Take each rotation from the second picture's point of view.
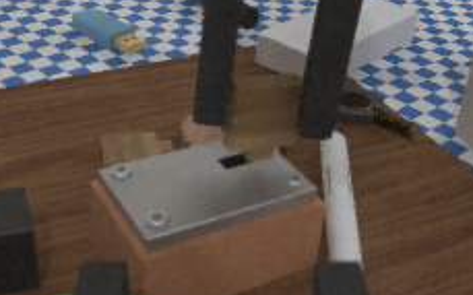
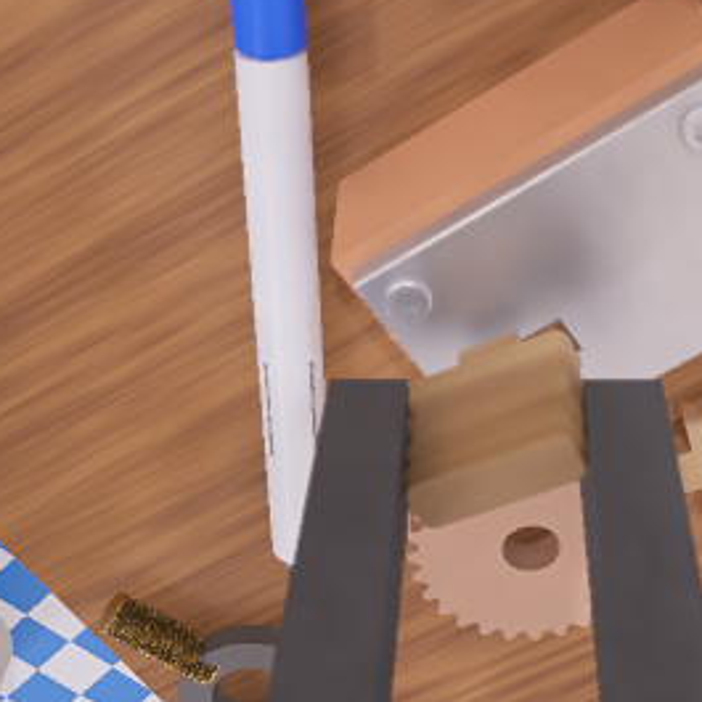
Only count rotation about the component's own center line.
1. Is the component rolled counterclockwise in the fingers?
Yes
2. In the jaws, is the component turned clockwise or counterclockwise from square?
Counterclockwise
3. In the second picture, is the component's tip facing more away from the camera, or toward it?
Away
